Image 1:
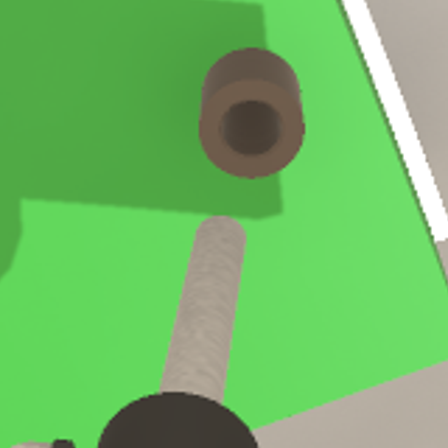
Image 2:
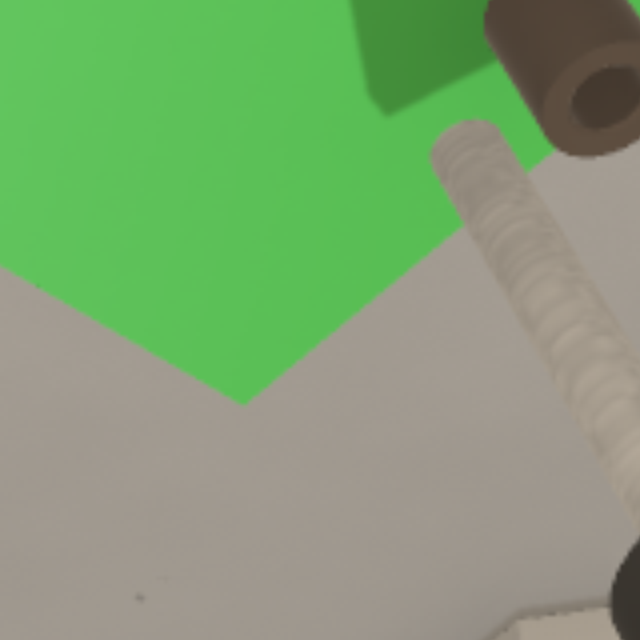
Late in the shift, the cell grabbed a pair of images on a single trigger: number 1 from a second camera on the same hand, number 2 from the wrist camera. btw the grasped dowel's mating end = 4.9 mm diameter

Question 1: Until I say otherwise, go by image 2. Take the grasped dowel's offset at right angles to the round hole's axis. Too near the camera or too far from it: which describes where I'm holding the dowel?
Too near the camera.
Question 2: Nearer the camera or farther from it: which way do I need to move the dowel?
Farther from it.
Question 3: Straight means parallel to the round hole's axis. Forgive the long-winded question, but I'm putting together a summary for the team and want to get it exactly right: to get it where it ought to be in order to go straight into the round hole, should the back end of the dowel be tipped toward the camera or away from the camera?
Away
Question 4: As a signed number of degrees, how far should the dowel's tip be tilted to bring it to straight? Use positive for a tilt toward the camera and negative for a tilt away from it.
+4°
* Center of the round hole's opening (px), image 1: (251, 129)
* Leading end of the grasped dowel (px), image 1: (220, 238)
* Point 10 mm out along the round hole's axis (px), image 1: (252, 167)
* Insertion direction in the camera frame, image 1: [-0.07, -0.57, 0.82]
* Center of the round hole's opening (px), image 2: (609, 100)
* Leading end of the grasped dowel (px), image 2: (466, 150)
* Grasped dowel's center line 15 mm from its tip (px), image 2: (550, 291)
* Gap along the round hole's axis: 1.8 mm
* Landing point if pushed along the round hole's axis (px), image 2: (457, 133)
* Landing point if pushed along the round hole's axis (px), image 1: (220, 231)
